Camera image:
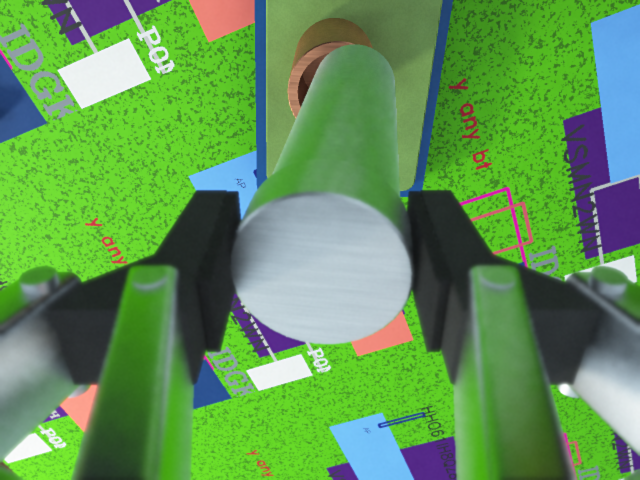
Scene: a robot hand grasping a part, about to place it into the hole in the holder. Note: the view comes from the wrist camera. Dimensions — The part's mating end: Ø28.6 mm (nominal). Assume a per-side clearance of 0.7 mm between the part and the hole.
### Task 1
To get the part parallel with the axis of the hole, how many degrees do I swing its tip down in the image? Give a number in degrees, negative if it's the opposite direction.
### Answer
2
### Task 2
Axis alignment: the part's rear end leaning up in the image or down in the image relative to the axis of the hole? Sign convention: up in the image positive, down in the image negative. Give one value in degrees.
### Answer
-2
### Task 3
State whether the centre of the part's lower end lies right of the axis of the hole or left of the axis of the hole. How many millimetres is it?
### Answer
Right, 5.9 mm
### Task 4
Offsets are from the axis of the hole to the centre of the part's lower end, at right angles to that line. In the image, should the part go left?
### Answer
Yes
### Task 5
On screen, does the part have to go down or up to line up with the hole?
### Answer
Down
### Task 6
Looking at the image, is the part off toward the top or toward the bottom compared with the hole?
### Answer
It's off toward the top of the image.
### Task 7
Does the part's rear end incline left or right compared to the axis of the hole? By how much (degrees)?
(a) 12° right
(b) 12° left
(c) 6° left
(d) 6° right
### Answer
c
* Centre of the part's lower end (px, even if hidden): [354, 85]
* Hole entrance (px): [336, 93]
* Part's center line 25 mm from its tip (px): [350, 107]
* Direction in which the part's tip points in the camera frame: [0.10, -0.54, 0.84]
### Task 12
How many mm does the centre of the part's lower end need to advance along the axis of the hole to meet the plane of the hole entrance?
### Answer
Hard to tell from nearly end-on: probably 10 to 32 mm. A look from the side would settle it.
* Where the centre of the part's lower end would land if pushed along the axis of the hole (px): [352, 76]
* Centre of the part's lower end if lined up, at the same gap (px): [337, 102]
